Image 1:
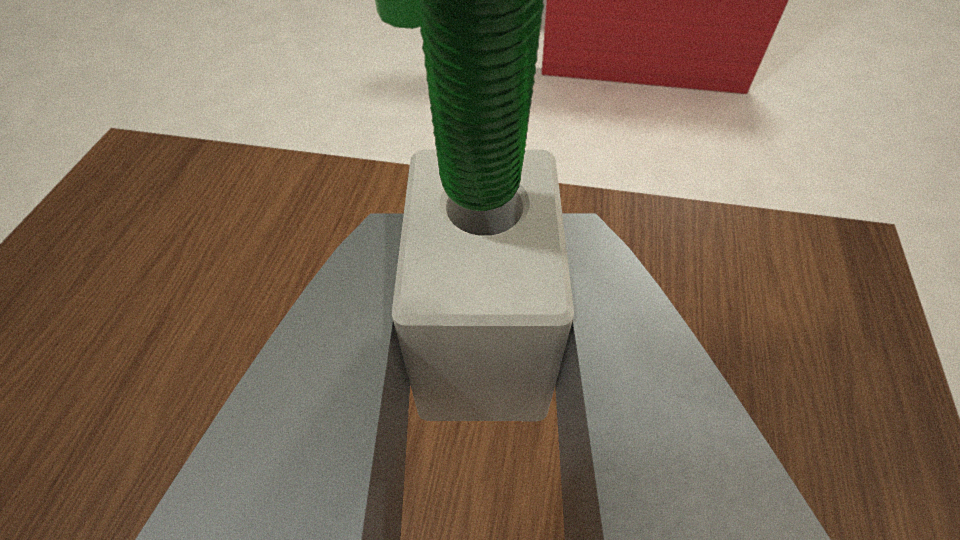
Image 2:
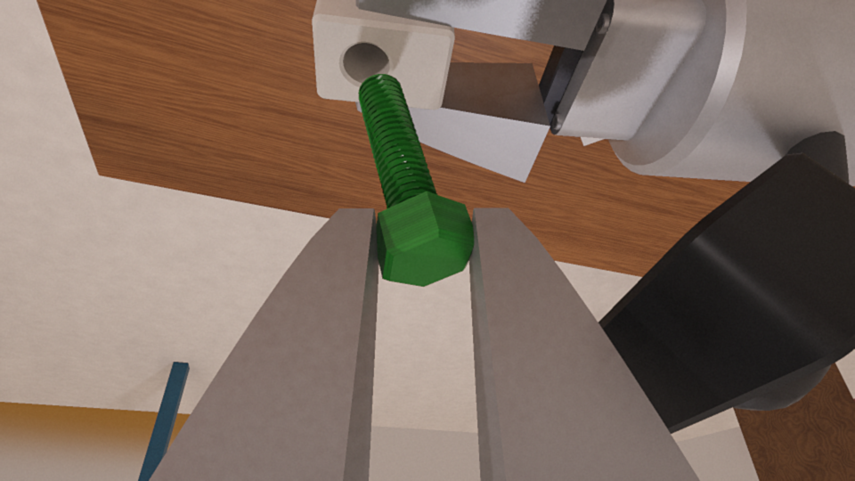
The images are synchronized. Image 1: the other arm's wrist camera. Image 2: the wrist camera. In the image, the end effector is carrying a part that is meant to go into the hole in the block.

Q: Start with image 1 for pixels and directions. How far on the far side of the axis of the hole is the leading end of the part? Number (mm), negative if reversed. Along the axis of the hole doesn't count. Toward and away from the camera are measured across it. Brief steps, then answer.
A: Image 1: tip at [480, 177], hole at [484, 202]
Image 2: tip at [379, 91], hole at [366, 66]
Let g be the gap along the axis, d the offset away from image 1's camera, and s the offset to the right in image 1
s ≈ -0.6 mm
In image 1 it looks 3.6 mm out along the axis: 0.69 g + 0.72 d = 3.6
In image 2 it looks 4.2 mm across the axis (right is positive): -1.0 d - 0.07 s = 4.2
Solving: g = 9.6 mm, d = -4.2 mm
=> -4.2

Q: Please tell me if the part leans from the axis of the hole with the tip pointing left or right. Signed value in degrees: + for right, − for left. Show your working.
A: Tip at [480, 177]
20 mm back along its center line: [480, 78]
If it were straight, that would be at [480, 49]
The difference has a component of 0.3 px right
At about 8.87 px/mm, that's 0.3 / 8.87 = 0.0 mm
Its back end leans asin(0.0 / 20) = 0° that way
=> 0

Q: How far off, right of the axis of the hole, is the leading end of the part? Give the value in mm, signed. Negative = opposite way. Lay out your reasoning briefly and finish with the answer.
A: Tip at [480, 177], hole at [484, 202]
Gap along the axis ≈ 9.5 mm
Pushed straight in, it lands at [480, 221]
Its miss has a component of 3.7 px left
Scale that way ≈ 6.15 px/mm
Offset = 3.7 / 6.15 = 0.6 mm
=> -0.6

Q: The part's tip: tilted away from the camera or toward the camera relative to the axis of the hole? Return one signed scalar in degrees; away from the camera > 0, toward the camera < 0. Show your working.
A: If it were straight, the part would be seen about 47° from end-on
It's seen about 33° from end-on
Its back end leans 47 - 33 = 14° toward the camera, so its tip points away from the camera
=> 14
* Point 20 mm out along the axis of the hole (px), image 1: [485, 98]
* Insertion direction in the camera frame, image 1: [0.00, 0.59, 0.80]
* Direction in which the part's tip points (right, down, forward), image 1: [0.00, 0.38, 0.92]
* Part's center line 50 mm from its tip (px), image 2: [424, 244]
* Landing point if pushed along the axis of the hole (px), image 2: [381, 69]

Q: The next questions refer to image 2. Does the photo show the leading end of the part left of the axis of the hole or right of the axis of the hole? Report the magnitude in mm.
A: Right, 4.2 mm
